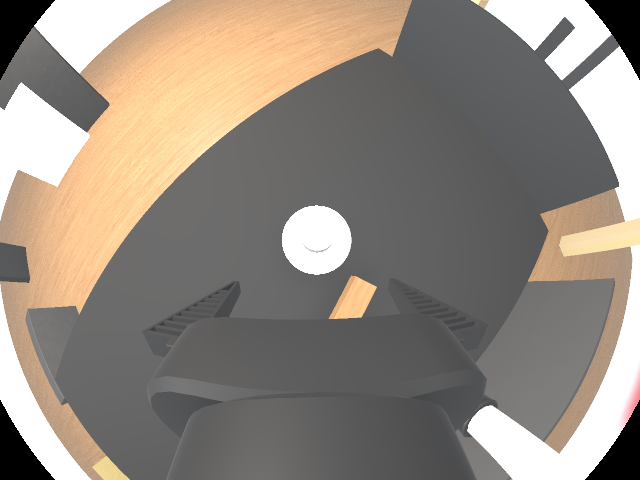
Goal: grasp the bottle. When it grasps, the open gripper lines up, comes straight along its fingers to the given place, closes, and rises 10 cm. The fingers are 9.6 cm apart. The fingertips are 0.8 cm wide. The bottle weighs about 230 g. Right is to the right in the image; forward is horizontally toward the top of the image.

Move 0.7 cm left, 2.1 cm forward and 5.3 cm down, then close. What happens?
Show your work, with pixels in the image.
Open fingertips: (252, 259) and (361, 257)
Their height above the table: 10.0 cm
Way in: clear.
The fingers overlap it by 0.5 cm from their tips.
They meet a corner or a slope.
That's too steep for friction to hold.
Answer: It slips out as the fingers close.

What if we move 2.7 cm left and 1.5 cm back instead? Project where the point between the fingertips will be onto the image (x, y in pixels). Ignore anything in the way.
(272, 310)

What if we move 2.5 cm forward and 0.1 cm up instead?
(314, 247)

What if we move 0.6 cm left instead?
(305, 287)

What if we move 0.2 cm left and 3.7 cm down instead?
(312, 283)
